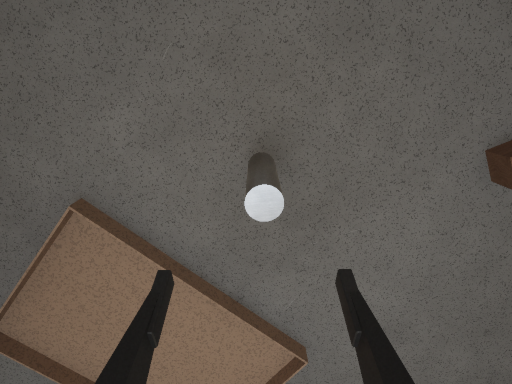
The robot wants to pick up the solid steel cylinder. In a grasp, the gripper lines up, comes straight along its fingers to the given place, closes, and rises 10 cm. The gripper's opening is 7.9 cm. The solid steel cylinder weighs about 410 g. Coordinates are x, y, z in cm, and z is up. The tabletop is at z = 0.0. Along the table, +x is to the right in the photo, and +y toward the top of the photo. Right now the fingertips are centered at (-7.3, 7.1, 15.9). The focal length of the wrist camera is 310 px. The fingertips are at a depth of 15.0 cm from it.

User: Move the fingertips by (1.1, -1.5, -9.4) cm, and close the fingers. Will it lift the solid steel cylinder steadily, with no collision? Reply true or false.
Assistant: false

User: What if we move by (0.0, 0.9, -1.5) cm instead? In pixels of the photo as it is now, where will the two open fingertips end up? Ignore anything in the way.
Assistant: (178, 246) and (330, 245)

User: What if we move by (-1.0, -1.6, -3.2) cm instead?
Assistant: (172, 267) and (304, 267)

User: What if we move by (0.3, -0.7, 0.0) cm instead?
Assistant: (181, 288) and (341, 288)

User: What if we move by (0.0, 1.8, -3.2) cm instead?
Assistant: (184, 217) and (324, 216)

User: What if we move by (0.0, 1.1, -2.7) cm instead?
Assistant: (183, 231) and (325, 230)

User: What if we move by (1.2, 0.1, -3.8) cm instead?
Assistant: (208, 239) and (340, 238)

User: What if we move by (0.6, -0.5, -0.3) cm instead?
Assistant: (187, 281) and (346, 281)

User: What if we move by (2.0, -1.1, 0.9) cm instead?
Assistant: (213, 308) and (381, 307)
